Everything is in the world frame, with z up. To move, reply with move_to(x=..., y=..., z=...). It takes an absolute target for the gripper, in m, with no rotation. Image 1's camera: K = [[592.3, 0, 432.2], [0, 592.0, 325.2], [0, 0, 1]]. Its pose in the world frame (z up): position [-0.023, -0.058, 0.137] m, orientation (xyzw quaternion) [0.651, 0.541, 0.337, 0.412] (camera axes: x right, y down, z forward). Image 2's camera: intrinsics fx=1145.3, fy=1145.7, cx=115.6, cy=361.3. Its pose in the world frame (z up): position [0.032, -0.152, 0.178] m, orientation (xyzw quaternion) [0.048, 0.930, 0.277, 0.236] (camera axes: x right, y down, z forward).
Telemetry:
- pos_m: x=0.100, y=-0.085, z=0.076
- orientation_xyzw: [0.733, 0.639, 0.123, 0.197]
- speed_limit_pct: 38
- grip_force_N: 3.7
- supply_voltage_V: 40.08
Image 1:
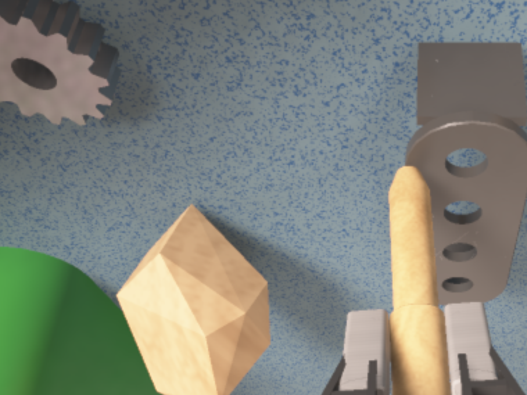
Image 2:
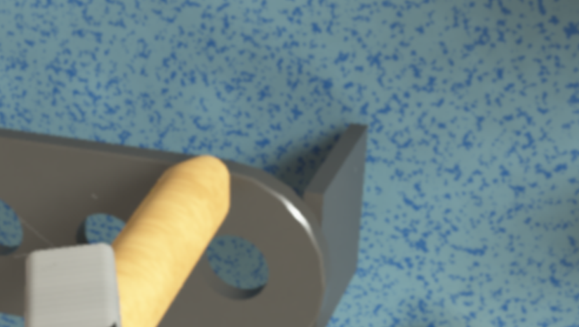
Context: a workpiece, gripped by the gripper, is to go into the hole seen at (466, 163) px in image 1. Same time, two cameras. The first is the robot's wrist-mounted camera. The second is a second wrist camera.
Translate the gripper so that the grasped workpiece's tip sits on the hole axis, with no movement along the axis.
move_to(x=0.099, y=-0.069, z=0.076)
